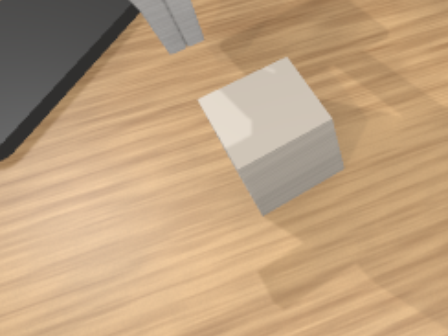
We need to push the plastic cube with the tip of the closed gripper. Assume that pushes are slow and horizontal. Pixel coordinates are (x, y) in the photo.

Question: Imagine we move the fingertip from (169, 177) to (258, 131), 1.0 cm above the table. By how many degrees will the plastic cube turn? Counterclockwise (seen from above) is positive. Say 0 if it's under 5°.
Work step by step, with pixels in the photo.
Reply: In the photo, it goes mostly right.
The center of mass is at (274, 136). Projected to the push's height, it's at (279, 147).
The push's line passes above the center of mass.
Pushing right, above the center of mass, turns it clockwise.
Answer: -19
